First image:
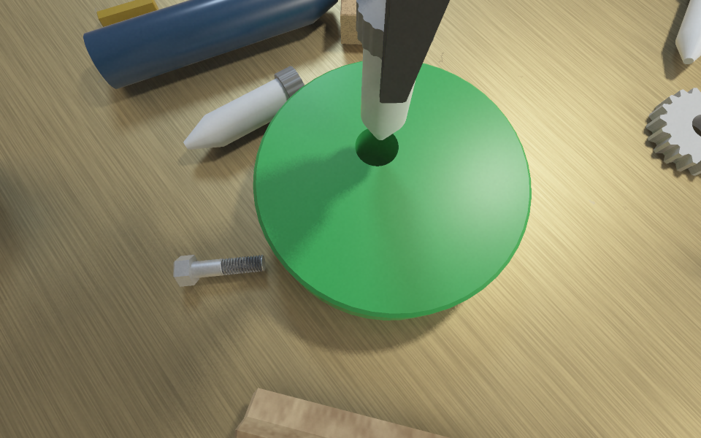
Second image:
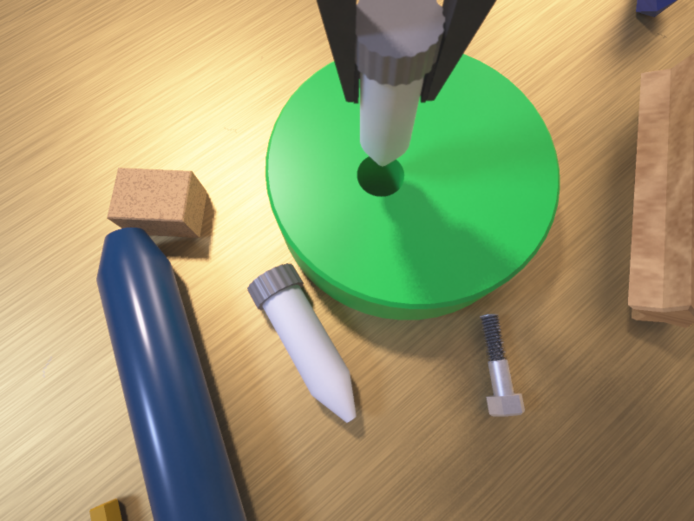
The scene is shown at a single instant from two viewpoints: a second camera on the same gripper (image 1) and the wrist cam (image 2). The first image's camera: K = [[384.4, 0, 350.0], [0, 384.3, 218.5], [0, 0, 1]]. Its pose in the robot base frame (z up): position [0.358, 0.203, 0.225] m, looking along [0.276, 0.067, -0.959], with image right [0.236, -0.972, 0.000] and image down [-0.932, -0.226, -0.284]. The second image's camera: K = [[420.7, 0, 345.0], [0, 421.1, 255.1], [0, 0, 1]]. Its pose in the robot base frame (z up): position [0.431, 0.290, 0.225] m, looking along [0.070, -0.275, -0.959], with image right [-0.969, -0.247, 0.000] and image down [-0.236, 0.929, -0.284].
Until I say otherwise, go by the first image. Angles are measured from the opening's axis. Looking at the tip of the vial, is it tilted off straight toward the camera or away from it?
Toward

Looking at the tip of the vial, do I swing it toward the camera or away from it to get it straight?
Away
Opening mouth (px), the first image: (376, 146)
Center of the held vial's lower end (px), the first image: (380, 135)
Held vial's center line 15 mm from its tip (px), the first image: (383, 115)
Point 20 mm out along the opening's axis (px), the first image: (380, 122)
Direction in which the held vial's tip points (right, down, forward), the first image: [0.00, 0.31, 0.95]
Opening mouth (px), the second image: (380, 174)
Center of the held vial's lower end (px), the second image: (382, 160)
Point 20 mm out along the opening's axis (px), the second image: (385, 148)
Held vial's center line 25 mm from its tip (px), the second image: (386, 122)
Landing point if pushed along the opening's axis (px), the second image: (380, 172)
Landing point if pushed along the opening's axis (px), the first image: (378, 146)

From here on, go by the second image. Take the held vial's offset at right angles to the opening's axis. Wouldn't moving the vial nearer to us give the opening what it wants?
Yes
